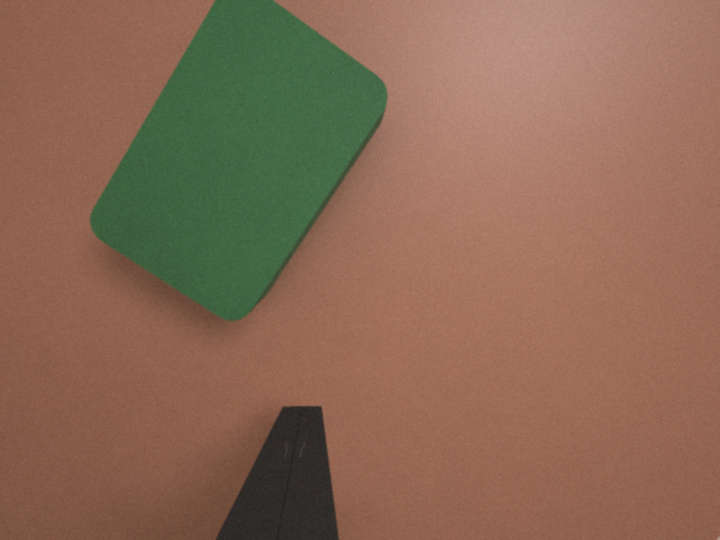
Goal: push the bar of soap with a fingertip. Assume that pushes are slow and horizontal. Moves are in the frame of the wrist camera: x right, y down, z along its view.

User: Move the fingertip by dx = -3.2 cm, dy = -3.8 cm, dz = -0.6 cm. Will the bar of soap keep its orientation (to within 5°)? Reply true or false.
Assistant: false

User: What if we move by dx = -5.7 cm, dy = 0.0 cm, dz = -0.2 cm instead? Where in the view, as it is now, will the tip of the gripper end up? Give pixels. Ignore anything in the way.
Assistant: [116, 413]

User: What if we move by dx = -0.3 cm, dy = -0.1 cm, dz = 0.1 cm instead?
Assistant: [292, 407]

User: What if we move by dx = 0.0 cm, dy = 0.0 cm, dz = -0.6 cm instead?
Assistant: [300, 417]
